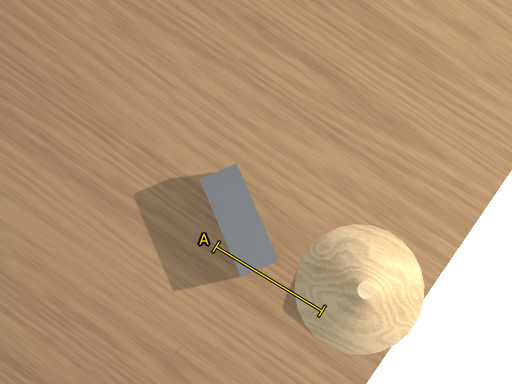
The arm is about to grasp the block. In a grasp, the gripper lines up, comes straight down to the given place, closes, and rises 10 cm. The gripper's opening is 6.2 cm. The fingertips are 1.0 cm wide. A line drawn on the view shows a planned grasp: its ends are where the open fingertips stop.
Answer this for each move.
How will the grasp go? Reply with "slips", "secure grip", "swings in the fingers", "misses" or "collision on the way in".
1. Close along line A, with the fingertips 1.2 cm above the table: collision on the way in
